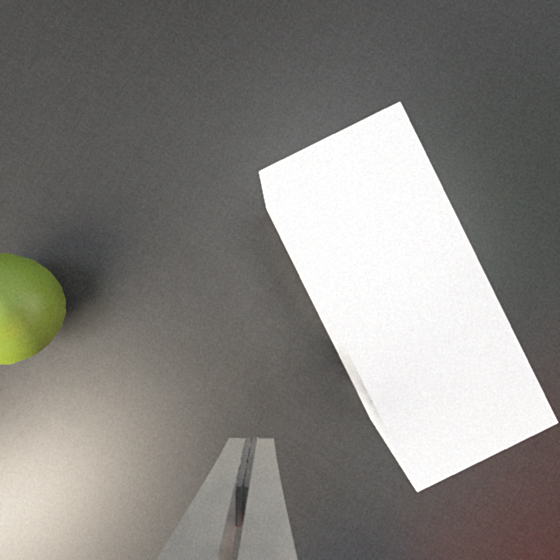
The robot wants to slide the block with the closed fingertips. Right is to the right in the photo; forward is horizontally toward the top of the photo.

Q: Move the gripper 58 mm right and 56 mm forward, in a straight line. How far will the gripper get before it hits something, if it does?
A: About 34 mm
